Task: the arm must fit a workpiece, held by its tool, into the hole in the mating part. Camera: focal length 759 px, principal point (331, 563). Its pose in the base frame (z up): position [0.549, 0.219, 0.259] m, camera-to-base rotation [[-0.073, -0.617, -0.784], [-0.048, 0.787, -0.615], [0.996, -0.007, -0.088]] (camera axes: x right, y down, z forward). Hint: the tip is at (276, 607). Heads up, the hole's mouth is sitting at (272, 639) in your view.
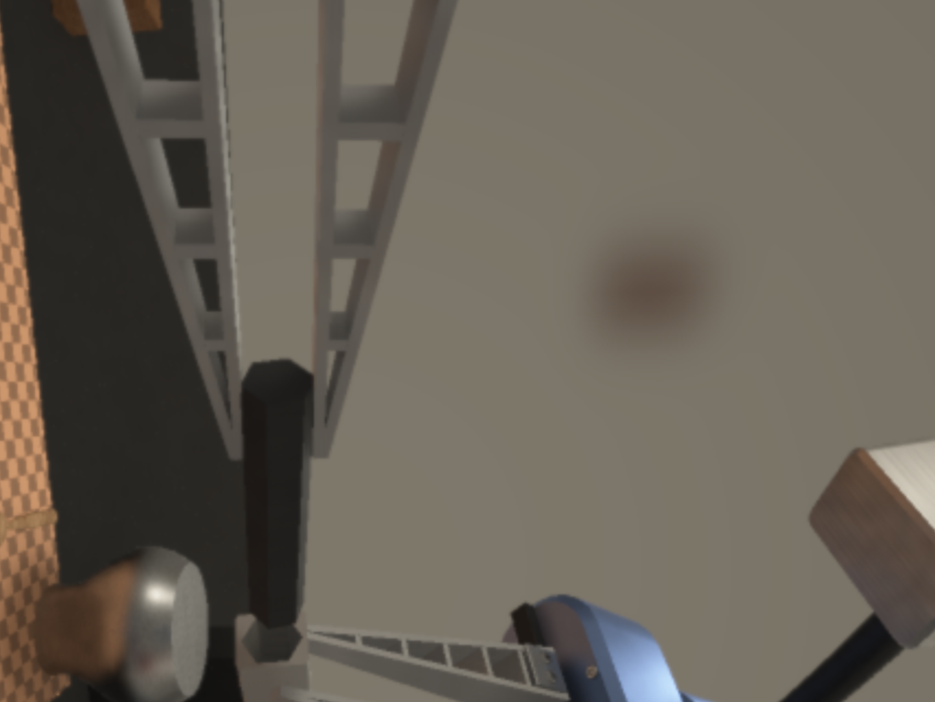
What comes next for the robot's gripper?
Tilt the workpiece's rear end 4° left, pivoting on its tip. Turn it 11° clockwise, as seen from its rear end. Shift the workpiece 2.3 mm left and 2.3 mm towards the camera. Then push it straight in.

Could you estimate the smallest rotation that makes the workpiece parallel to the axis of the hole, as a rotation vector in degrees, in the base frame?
[0, 4, 1]

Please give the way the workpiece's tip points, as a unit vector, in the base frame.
[-0.99, 0.02, -0.13]

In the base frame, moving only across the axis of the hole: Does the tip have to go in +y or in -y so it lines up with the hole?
+y
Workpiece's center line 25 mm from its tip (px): (277, 546)
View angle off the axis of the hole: 33°
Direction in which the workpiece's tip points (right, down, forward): [-0.06, 0.63, 0.78]
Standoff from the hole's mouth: 11.3 mm
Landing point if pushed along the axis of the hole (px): (279, 630)
